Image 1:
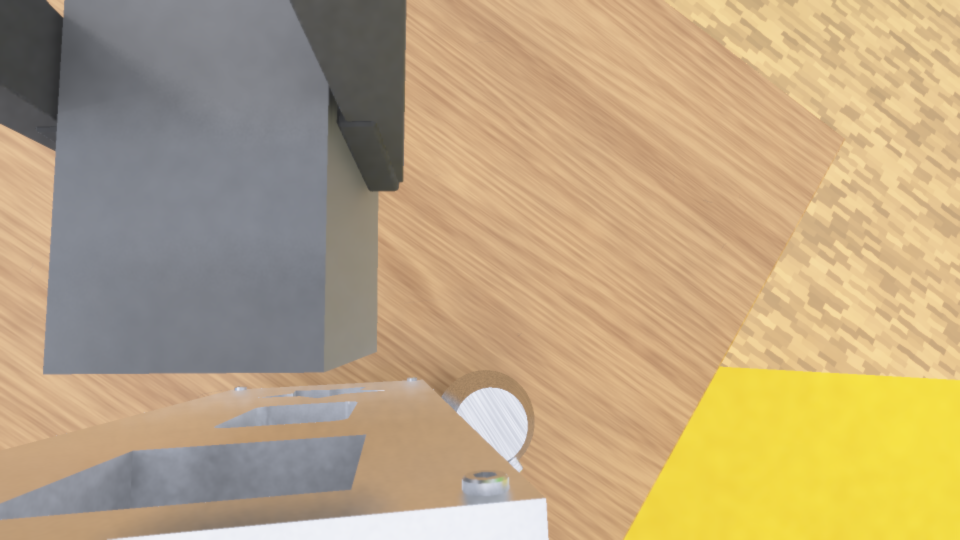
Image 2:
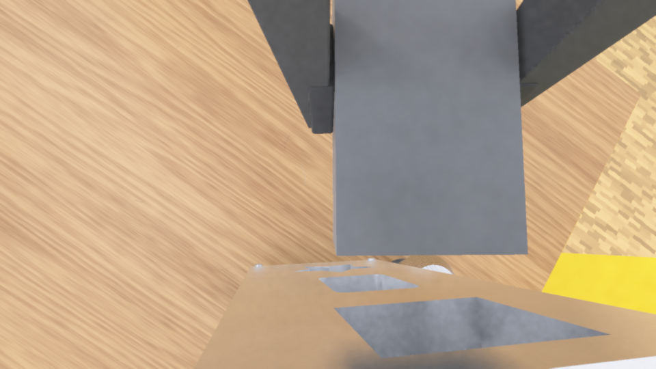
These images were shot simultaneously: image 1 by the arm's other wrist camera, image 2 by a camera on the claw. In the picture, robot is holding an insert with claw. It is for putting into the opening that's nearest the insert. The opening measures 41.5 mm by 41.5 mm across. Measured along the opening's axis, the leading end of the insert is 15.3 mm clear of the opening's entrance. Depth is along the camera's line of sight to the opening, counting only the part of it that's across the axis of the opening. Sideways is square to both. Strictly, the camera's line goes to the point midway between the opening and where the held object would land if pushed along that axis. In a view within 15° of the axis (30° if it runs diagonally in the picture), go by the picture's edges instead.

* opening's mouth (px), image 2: (443, 318)
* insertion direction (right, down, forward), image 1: [0.04, 0.99, -0.14]
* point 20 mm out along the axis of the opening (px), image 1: (222, 332)
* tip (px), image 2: (410, 246)
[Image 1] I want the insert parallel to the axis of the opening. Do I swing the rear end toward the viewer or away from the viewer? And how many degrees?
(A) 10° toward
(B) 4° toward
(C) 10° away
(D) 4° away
D
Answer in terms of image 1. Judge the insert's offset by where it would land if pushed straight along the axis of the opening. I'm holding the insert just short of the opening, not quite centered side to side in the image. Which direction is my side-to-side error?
Rightward.
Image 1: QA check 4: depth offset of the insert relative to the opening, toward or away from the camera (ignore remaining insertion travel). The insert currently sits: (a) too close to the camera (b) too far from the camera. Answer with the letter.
b
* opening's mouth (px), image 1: (219, 466)
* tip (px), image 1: (244, 360)
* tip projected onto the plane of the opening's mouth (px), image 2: (414, 306)
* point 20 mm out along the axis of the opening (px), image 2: (435, 226)
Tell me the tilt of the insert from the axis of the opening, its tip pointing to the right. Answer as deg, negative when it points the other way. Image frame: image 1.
0
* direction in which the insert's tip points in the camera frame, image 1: [0.01, 1.00, -0.08]
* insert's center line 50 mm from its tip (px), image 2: (406, 63)
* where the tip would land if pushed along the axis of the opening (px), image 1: (243, 448)
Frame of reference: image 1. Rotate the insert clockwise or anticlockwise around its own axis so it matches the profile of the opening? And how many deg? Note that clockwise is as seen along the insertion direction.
anticlockwise, 9°
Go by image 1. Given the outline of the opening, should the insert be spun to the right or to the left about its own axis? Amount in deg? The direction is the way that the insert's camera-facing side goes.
right, 9°
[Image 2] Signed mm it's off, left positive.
6 mm
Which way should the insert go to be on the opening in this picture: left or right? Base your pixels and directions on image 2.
right
